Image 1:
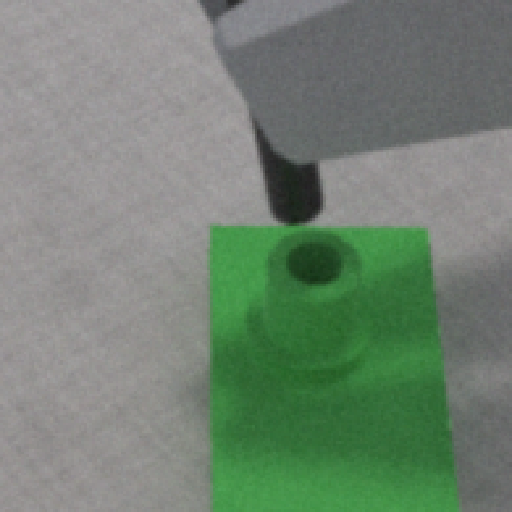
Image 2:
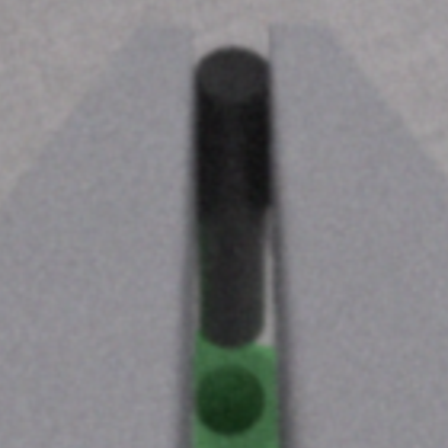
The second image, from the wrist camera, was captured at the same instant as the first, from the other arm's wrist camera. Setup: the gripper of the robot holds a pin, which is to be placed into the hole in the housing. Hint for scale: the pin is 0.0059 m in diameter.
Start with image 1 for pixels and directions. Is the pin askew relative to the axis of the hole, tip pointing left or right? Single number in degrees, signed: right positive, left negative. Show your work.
Tip at (297, 205)
10 mm back along its center line: (285, 141)
If it were straight, that would be at (303, 137)
The difference has a component of 18.1 px left
At about 9.87 px/mm, that's 18.1 / 9.87 = 1.8 mm
Its back end leans asin(1.8 / 10) = 10° that way, so its tip points right
Final answer: 10

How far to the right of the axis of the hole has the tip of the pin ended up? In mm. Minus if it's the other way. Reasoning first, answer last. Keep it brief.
Tip at (297, 205), hole at (315, 263)
Gap along the axis ≈ 9.7 mm
Pushed straight in, it lands at (291, 266)
Its miss has a component of 23.4 px left
Scale that way ≈ 8.98 px/mm
Offset = 23.4 / 8.98 = 2.6 mm
Final answer: -2.6

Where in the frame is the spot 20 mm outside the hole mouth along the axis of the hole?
(330, 132)

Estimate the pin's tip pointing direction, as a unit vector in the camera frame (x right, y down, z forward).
[0.15, 0.54, 0.83]

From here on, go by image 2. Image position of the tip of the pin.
(231, 321)

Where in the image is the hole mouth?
(229, 400)

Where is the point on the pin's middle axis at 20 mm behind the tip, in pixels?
(232, 164)

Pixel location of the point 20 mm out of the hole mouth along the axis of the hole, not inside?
(227, 297)

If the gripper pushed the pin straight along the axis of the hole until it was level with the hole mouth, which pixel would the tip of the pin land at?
(231, 370)

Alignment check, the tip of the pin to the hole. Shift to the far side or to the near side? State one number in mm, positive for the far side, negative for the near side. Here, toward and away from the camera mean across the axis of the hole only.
-2.7
